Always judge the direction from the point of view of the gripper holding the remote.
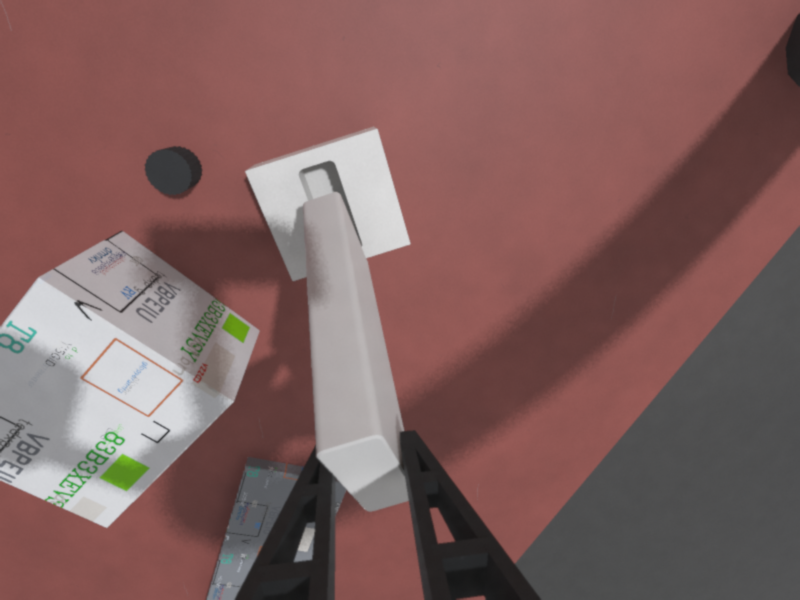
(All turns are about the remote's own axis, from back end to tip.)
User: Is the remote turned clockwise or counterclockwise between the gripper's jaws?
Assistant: Counterclockwise
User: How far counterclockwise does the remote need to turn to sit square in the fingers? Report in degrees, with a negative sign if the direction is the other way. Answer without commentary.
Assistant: -15
